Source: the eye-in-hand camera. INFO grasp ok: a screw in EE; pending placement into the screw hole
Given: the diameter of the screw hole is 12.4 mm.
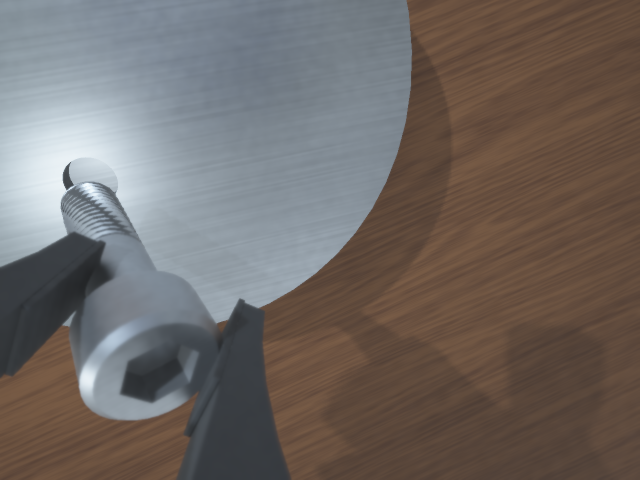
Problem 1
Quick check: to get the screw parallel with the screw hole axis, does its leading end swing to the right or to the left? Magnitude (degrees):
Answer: right, 20 degrees
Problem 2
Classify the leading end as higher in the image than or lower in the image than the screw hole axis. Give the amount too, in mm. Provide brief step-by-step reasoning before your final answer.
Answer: Leading end at x=89, y=204, screw hole at x=90, y=181
Gap along the axis ≈ 10.6 mm
Pushed straight in, it lands at x=100, y=188
Its miss has a component of 8.0 px toward the bottom of the picture
Scale that way ≈ 3.93 px/mm
Offset = 8.0 / 3.93 = 2.0 mm
Final answer: lower, 2.0 mm
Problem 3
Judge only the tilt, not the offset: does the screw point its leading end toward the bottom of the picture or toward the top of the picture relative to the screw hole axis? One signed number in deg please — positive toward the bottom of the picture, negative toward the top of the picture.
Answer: -5
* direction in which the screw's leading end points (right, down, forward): [-0.56, -0.46, 0.69]
